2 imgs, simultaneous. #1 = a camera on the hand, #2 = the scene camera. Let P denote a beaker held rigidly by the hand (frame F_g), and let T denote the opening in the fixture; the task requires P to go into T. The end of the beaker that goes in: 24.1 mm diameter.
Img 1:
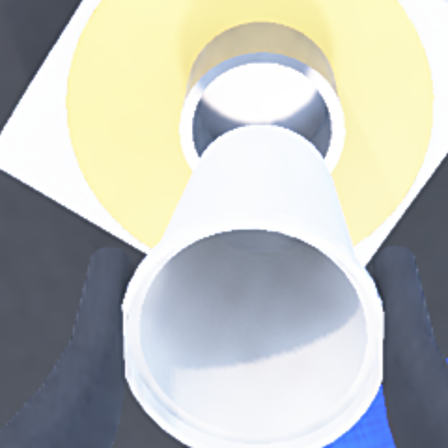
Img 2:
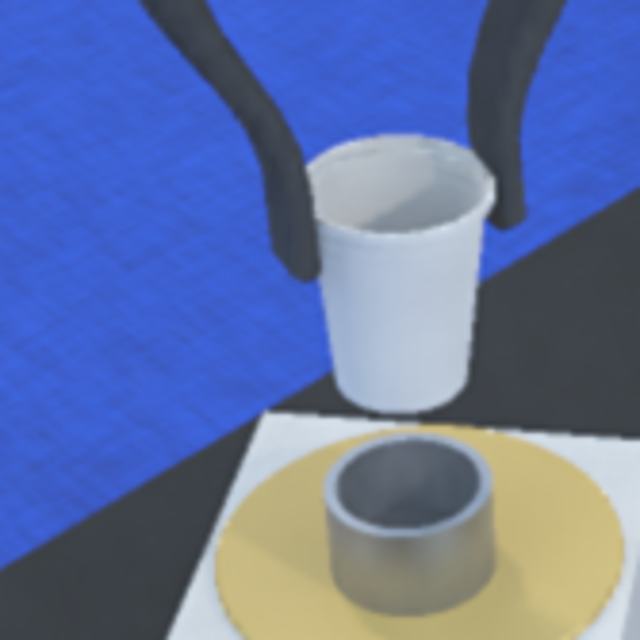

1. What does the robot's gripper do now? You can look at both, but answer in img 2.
Tilt the beaker's back end 2.0° left, pivoting on its tip. Then slide it straight in.
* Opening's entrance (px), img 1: x=262, y=130
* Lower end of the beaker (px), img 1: x=262, y=190
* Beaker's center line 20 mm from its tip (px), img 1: x=257, y=255
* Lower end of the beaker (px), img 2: x=401, y=374
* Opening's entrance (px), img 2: x=408, y=483
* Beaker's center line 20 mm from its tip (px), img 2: x=399, y=283
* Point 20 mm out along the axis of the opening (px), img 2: x=402, y=397
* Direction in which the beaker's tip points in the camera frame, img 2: [0.00, 0.89, 0.45]
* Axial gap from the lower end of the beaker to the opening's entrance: 25.3 mm
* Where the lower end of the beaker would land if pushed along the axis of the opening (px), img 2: x=409, y=484
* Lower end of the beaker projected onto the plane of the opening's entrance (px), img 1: x=261, y=128
